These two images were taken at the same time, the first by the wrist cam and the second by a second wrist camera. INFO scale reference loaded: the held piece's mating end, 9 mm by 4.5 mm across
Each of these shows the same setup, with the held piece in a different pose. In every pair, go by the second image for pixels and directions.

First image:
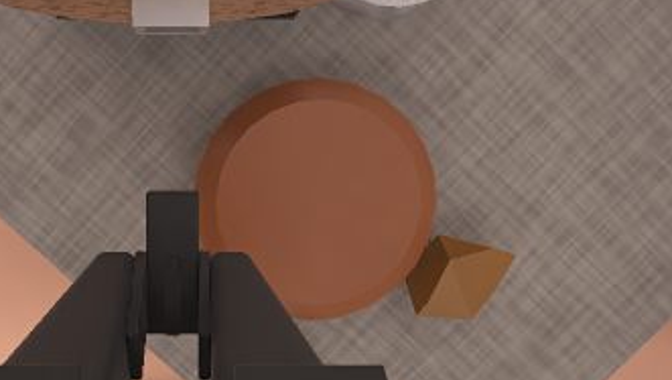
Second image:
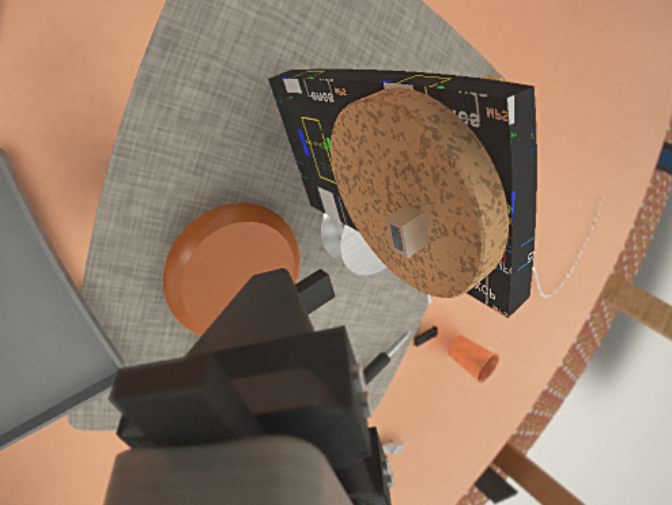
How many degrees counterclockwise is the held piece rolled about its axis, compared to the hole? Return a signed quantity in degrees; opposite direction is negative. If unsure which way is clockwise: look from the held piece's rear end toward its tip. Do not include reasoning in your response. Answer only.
0
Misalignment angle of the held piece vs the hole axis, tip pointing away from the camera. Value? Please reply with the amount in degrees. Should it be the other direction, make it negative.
0
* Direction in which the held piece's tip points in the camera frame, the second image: [0.82, -0.52, 0.25]

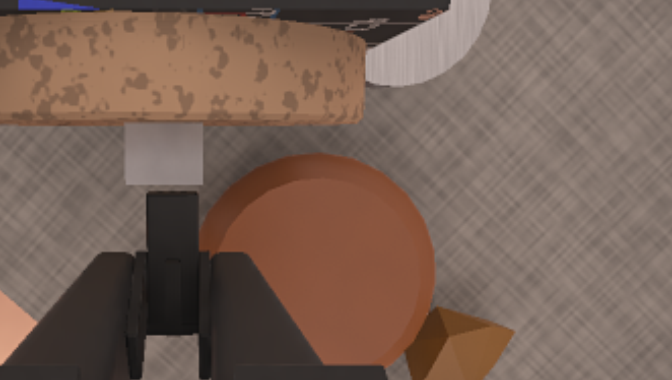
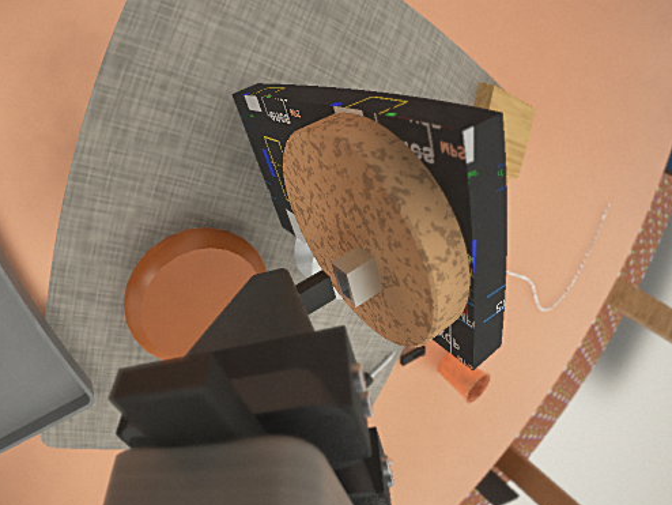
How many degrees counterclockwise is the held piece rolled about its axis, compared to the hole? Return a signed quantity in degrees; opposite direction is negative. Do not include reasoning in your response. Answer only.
-2
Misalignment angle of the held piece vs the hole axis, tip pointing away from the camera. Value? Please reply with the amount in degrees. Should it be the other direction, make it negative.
-2
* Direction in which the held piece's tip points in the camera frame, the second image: [0.85, -0.49, 0.21]

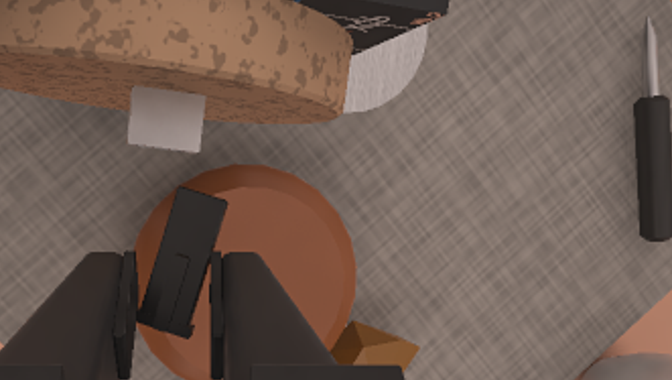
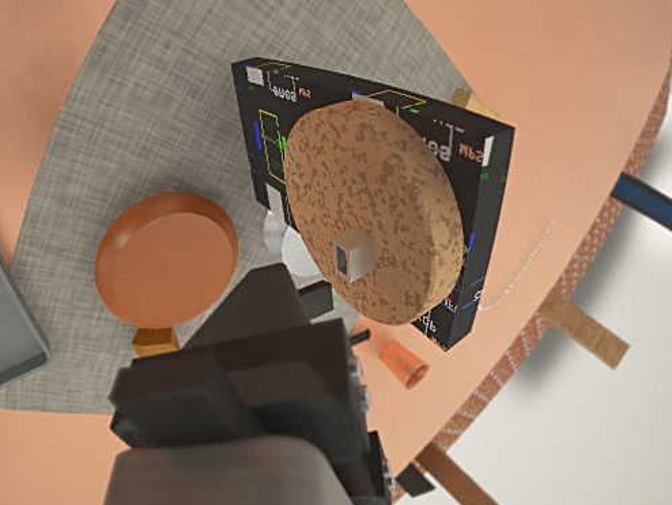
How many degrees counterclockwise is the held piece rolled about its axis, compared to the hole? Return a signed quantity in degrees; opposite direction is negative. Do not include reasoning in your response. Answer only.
16
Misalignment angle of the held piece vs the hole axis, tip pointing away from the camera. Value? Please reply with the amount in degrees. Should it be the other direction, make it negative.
10
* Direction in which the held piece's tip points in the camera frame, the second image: [0.81, -0.31, 0.50]
